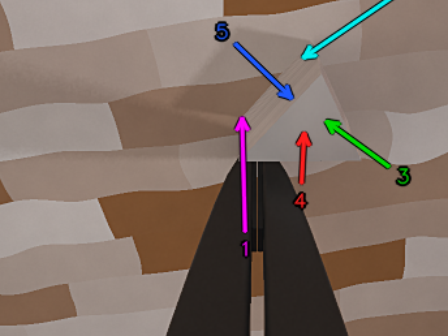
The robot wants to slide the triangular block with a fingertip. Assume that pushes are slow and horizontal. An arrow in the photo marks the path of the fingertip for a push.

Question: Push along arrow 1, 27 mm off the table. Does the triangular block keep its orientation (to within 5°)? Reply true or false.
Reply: false
